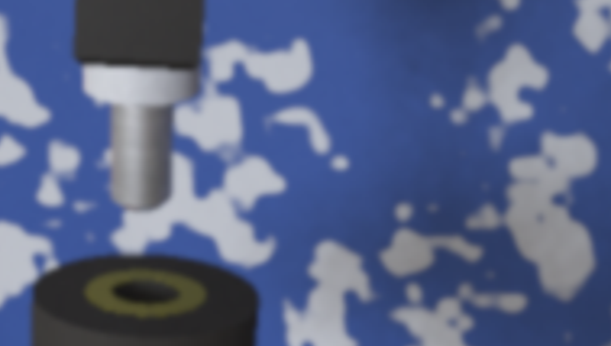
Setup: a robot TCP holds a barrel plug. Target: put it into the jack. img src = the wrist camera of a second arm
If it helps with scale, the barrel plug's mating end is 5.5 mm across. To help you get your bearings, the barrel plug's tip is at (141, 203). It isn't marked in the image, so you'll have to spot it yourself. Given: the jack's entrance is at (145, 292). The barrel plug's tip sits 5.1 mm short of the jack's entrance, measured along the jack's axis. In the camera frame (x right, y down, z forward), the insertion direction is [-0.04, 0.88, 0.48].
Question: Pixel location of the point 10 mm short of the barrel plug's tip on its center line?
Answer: (142, 98)
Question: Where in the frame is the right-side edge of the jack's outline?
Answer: (181, 293)
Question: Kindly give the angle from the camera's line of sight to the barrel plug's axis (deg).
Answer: 67°
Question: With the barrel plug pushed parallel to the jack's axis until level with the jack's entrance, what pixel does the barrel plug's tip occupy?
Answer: (139, 256)
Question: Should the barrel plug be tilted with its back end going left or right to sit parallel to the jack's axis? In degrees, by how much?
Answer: Right, 2°
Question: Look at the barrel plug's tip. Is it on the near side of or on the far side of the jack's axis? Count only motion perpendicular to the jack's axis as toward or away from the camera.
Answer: Far side
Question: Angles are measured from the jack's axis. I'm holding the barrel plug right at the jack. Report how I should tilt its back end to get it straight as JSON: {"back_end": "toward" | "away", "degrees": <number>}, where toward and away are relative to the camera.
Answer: {"back_end": "away", "degrees": 5}
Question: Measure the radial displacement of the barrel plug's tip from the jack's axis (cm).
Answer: 0.89 cm
